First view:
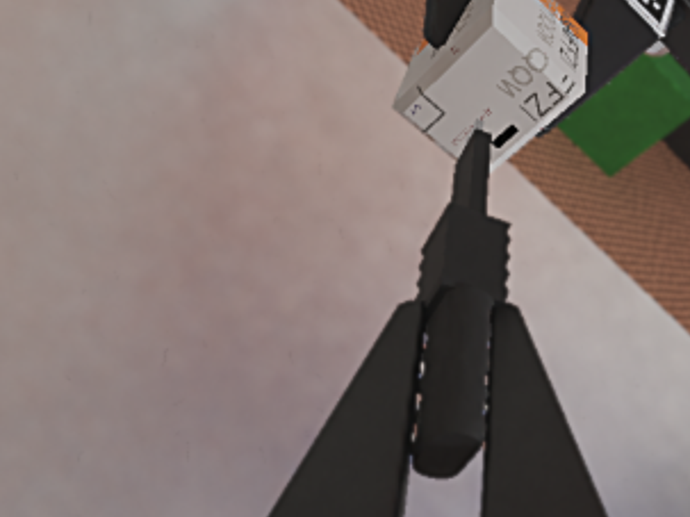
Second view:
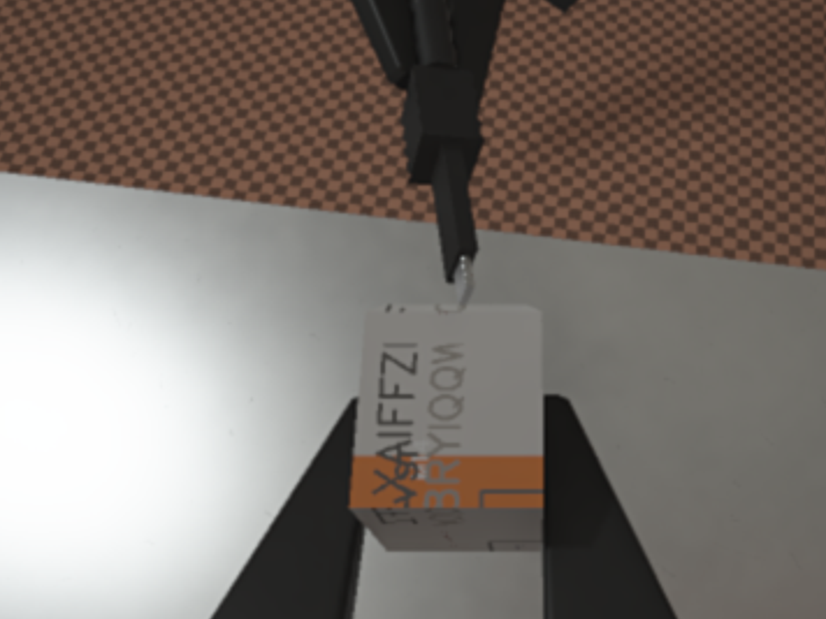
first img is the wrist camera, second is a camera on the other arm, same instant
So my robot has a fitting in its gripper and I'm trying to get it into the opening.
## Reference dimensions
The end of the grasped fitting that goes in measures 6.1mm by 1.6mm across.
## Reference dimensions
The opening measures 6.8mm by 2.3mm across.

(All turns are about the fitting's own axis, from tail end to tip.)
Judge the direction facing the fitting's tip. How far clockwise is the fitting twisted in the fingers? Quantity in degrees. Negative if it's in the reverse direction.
-25
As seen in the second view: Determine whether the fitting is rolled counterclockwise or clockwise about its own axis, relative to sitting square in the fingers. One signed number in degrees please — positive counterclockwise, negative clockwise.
25
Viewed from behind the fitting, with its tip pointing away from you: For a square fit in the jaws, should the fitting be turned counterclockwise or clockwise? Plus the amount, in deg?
Counterclockwise, 25°
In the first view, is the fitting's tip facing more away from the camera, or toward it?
Away
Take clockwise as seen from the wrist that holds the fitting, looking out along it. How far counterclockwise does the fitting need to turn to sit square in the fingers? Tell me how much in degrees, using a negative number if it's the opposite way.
25
